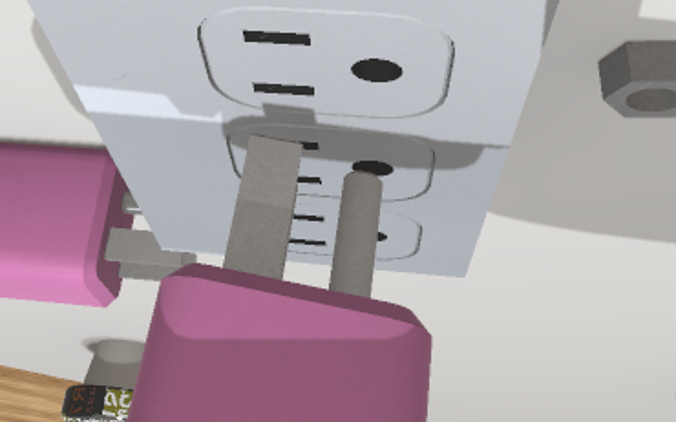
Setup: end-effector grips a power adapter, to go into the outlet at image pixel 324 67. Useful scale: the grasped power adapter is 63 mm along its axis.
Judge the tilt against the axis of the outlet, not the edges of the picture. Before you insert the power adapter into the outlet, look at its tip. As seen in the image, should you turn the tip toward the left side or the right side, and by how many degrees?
The left side, 4.7 degrees
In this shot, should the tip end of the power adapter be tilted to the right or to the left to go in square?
It should be tilted to the left.
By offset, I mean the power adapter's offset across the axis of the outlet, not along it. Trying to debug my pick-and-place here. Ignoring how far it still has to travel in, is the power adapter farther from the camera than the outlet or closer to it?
Farther
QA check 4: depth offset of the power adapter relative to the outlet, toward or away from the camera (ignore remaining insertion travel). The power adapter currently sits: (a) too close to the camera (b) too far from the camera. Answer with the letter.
b
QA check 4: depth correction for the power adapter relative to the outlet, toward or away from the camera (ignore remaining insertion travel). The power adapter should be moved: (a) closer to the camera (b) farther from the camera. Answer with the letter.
a
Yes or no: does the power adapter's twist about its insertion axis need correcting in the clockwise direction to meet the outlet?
No
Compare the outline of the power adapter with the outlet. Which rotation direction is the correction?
Counterclockwise
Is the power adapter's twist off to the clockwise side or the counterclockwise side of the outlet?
clockwise
